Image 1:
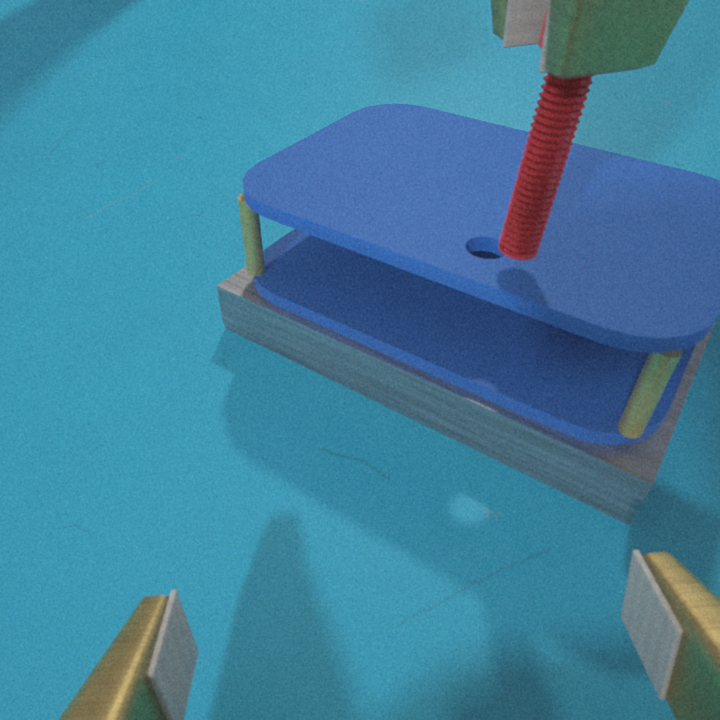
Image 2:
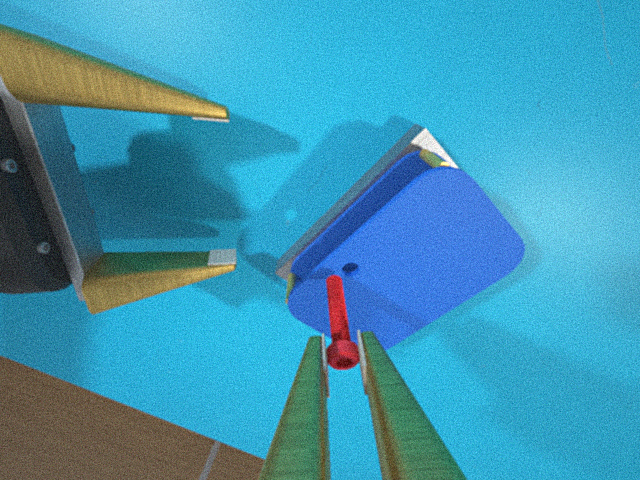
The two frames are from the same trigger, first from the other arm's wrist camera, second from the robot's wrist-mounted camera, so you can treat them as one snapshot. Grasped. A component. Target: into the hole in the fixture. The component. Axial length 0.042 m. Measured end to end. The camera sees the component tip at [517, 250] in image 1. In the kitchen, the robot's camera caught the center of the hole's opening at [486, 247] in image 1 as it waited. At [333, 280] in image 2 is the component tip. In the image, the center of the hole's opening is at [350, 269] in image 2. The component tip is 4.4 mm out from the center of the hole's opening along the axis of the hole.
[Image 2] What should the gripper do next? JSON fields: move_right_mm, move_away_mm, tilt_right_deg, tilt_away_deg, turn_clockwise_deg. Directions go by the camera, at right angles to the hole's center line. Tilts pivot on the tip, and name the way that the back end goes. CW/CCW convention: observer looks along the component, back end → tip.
{"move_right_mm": 9.2, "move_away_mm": -1.4, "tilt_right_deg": 0, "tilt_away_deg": -5, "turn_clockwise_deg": 0}
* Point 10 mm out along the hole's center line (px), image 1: [494, 205]
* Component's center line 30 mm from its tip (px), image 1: [563, 94]
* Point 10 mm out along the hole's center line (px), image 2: [353, 283]
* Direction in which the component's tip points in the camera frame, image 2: [-0.05, -0.60, 0.80]
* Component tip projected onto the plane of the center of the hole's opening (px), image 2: [333, 274]
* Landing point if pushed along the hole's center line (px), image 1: [513, 269]
